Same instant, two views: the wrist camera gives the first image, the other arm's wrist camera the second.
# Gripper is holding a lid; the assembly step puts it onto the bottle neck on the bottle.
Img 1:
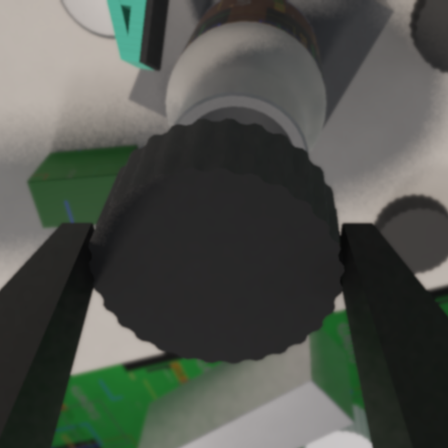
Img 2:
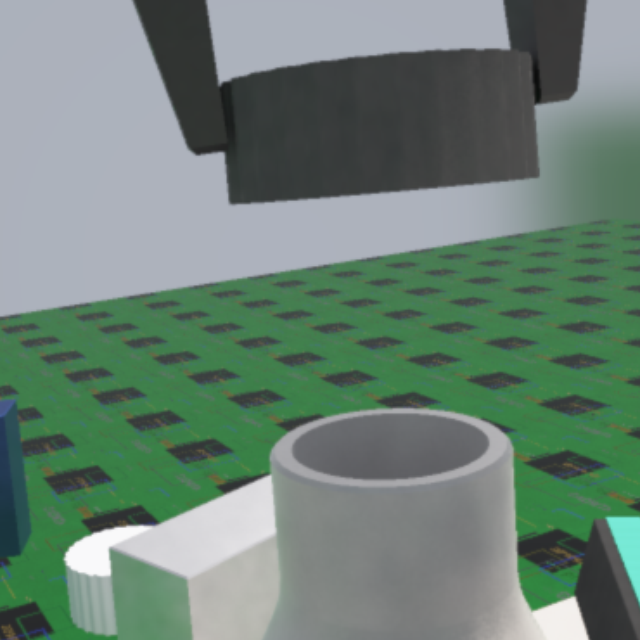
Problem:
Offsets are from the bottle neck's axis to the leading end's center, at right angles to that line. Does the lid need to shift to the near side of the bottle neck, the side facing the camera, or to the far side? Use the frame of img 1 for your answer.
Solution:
far
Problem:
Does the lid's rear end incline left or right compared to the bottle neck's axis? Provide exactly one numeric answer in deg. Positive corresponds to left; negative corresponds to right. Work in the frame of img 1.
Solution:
-1.1
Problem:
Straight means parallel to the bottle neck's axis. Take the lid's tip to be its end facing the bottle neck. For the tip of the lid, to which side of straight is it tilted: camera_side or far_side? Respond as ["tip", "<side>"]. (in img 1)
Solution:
["tip", "camera_side"]
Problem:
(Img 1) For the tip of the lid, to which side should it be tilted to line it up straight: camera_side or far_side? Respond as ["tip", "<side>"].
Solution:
["tip", "far_side"]
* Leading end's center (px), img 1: (223, 222)
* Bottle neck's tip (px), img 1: (236, 163)
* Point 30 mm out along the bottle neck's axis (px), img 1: (225, 232)
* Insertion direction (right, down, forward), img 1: [0.07, -0.54, 0.84]
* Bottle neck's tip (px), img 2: (389, 443)
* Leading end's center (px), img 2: (382, 190)
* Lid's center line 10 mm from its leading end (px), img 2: (375, 111)
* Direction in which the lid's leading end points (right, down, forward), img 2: [0.09, 0.99, 0.07]
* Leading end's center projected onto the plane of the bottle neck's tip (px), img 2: (397, 456)
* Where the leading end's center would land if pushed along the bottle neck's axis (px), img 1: (237, 141)
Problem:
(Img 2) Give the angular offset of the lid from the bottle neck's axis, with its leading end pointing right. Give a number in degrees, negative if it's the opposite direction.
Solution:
1.3
